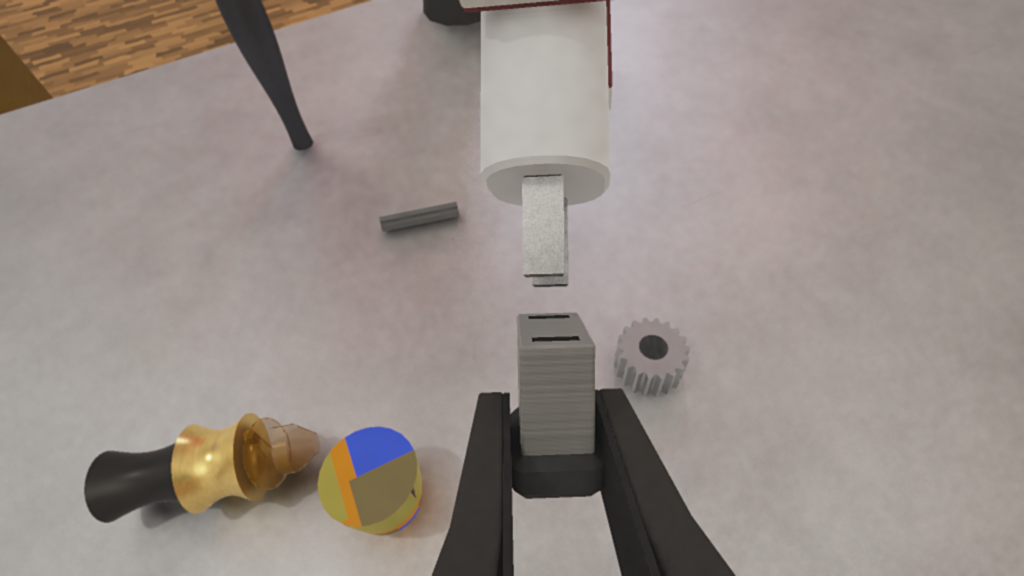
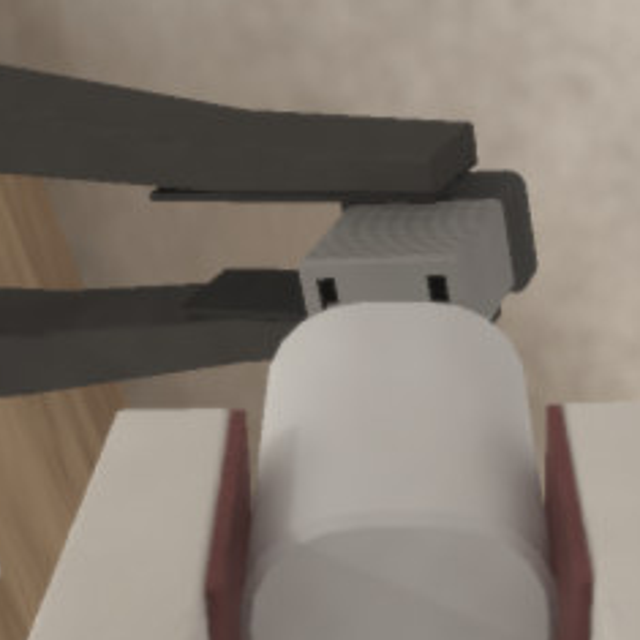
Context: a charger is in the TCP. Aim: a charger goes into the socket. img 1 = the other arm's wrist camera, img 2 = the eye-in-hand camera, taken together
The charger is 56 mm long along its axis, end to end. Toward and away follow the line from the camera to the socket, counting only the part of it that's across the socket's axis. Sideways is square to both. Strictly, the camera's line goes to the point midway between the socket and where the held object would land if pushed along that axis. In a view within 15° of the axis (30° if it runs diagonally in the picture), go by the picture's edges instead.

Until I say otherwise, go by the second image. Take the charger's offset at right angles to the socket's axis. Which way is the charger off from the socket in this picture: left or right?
right
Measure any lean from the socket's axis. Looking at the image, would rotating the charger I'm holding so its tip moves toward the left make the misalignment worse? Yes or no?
Yes
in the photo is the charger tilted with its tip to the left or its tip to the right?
left
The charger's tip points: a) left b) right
a
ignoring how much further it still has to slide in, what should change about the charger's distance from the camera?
make it farther
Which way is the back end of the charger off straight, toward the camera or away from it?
Toward the camera, by 11.4°.
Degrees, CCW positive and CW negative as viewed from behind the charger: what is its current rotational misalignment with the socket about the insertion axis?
-8.9°
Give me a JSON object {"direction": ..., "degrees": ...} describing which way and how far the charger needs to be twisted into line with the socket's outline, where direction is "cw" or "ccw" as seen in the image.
{"direction": "ccw", "degrees": 8.9}
